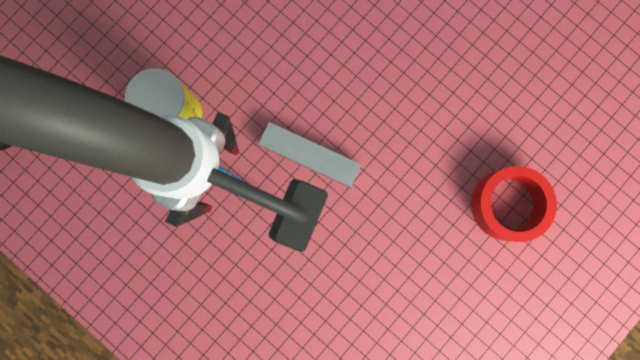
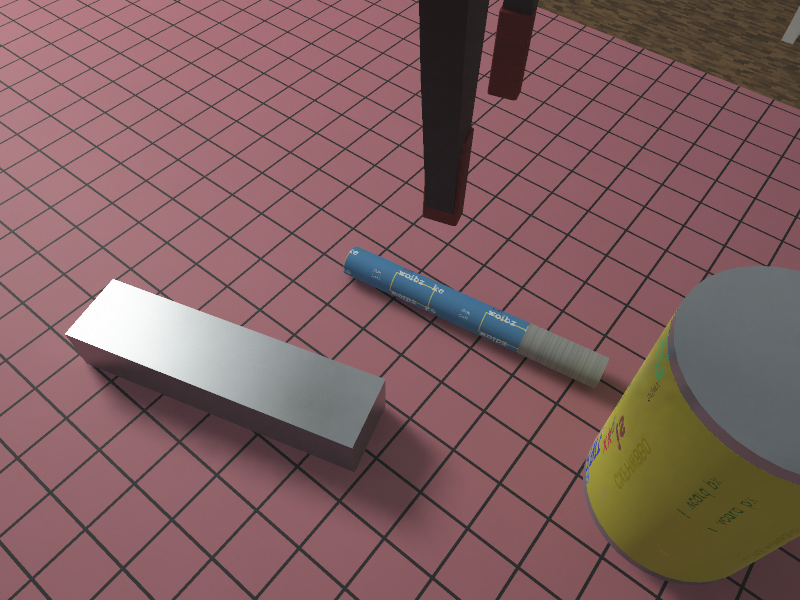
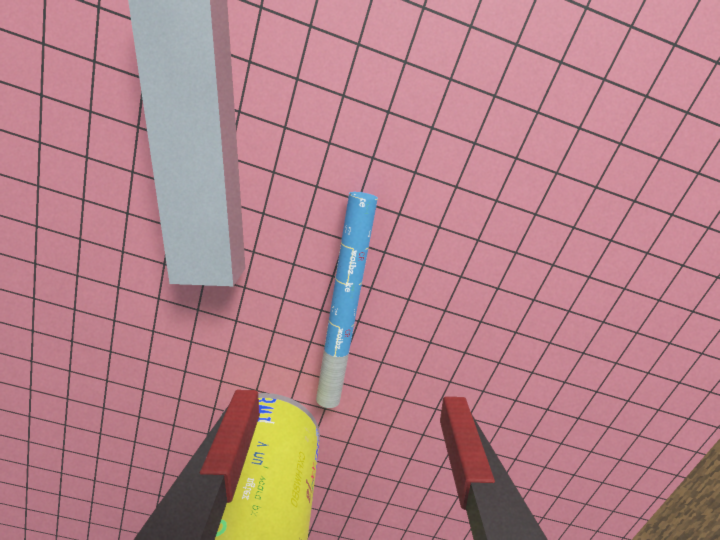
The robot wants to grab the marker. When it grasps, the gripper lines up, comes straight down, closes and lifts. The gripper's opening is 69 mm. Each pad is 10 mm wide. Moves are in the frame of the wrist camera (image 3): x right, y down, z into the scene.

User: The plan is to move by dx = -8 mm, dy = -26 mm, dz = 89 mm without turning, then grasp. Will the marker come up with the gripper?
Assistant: No

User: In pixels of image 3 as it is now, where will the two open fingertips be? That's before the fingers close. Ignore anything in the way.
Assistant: (281, 311) and (397, 315)

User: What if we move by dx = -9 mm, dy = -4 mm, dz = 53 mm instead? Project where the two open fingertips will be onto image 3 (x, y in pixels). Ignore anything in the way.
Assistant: (267, 361) and (403, 366)

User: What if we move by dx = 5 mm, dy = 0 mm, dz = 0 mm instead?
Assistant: (273, 403) and (454, 409)

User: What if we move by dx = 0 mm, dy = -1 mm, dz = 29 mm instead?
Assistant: (275, 379) and (428, 384)

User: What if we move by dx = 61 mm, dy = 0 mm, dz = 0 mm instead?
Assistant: (420, 403) and (601, 409)

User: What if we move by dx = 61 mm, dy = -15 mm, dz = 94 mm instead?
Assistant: (397, 328) and (510, 331)

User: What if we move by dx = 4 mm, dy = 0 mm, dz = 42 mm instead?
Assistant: (288, 375) and (432, 379)

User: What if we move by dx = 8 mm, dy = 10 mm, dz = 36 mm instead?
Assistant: (295, 401) and (442, 405)

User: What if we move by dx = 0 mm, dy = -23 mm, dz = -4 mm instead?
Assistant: (256, 343) and (443, 349)
